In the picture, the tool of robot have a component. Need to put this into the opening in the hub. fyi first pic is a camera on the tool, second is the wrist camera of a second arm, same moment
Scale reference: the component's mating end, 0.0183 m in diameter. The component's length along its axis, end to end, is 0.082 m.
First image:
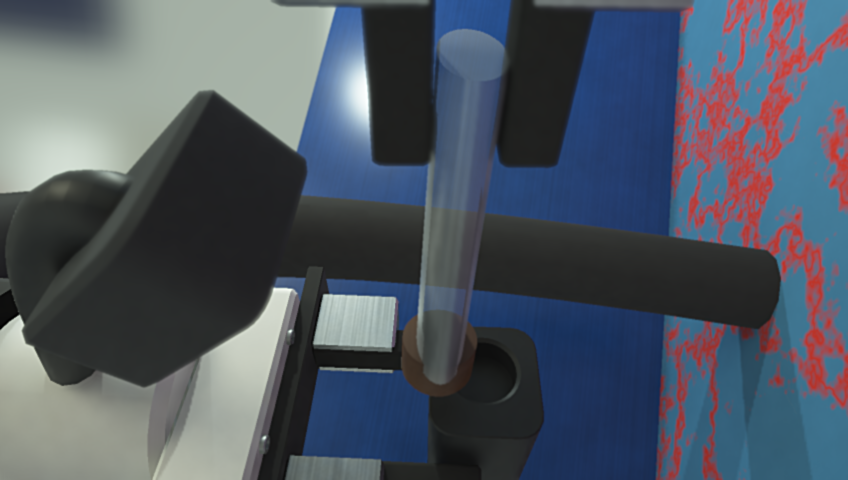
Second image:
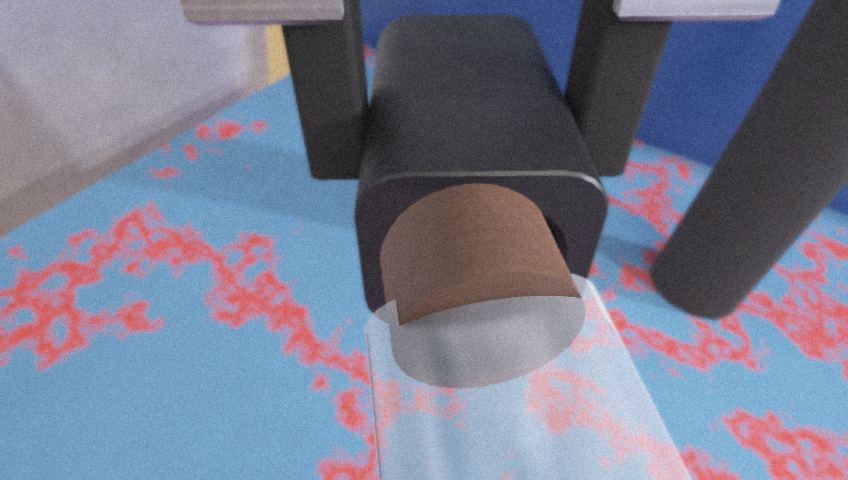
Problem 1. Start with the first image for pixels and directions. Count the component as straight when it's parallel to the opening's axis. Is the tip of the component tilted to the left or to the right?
The tip is tilted to the left.

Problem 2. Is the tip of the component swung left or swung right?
It's swung left.

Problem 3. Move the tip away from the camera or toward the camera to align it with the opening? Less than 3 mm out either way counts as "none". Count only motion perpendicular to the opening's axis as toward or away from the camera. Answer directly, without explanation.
Away

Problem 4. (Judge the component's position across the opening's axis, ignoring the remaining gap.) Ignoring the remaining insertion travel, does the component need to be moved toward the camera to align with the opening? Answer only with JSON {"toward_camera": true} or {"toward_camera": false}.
{"toward_camera": false}

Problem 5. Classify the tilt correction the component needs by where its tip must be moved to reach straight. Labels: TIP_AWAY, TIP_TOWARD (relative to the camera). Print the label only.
TIP_AWAY

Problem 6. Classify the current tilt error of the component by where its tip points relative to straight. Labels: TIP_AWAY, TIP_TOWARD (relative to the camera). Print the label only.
TIP_TOWARD
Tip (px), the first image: (436, 367)
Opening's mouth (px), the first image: (483, 369)
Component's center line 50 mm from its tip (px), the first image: (454, 212)
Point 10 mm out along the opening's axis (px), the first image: (487, 351)
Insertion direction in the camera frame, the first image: [0.00, 0.67, 0.74]
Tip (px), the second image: (462, 245)
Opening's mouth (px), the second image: (493, 261)
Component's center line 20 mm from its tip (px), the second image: (513, 418)
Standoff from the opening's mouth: 11.0 mm
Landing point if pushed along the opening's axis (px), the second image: (457, 185)
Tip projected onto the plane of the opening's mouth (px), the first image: (435, 386)
